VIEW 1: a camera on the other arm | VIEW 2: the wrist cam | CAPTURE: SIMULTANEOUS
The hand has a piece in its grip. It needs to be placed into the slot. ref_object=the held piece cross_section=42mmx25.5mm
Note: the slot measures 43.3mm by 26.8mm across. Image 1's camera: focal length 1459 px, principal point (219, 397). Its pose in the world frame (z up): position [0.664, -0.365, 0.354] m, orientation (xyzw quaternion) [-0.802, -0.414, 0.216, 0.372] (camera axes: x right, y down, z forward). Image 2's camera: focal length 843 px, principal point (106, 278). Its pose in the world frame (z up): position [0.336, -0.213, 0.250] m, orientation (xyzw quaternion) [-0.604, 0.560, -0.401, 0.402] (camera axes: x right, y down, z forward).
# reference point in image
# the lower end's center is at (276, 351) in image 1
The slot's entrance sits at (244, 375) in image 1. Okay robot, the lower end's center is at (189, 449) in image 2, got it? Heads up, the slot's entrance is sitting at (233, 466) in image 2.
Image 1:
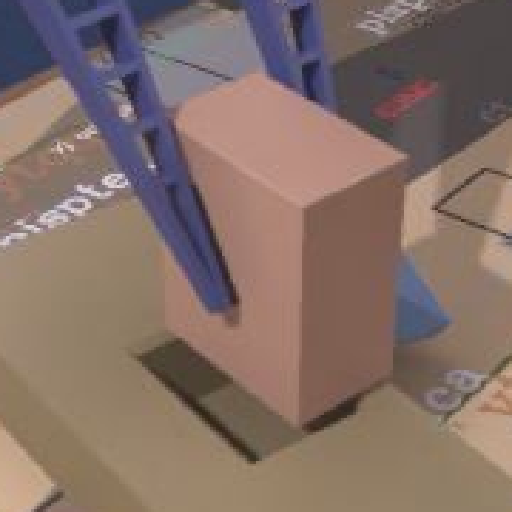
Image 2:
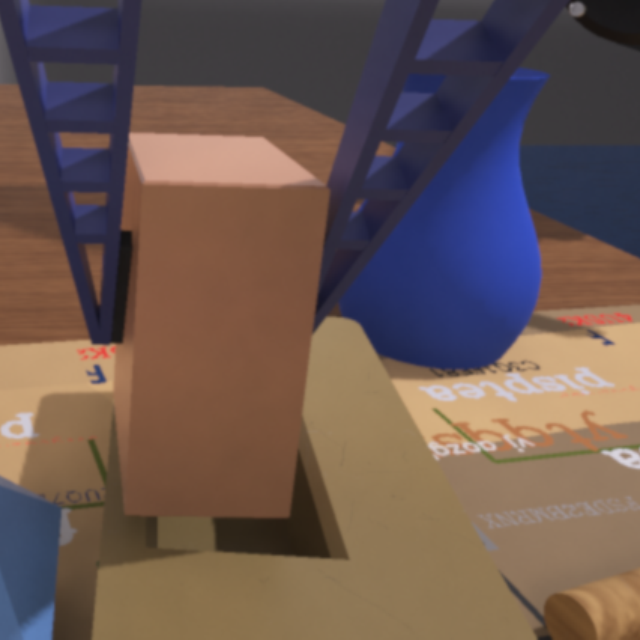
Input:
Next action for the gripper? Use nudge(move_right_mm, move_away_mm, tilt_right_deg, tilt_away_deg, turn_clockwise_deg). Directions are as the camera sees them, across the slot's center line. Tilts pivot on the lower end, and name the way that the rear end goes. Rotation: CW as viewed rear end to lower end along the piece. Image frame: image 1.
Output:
nudge(-6.8, -4.1, -1, 2, 5)
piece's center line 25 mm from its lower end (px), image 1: (277, 254)
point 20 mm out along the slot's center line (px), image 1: (241, 296)
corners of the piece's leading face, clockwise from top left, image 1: (169, 329), (257, 284), (388, 375), (297, 428)
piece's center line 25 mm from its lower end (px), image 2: (200, 317)
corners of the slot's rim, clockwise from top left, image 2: (157, 402), (290, 409), (333, 550), (158, 539)
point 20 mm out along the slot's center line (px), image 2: (243, 365)
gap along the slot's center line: 2.7 mm
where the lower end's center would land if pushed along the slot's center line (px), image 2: (188, 462)
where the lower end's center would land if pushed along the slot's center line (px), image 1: (276, 362)
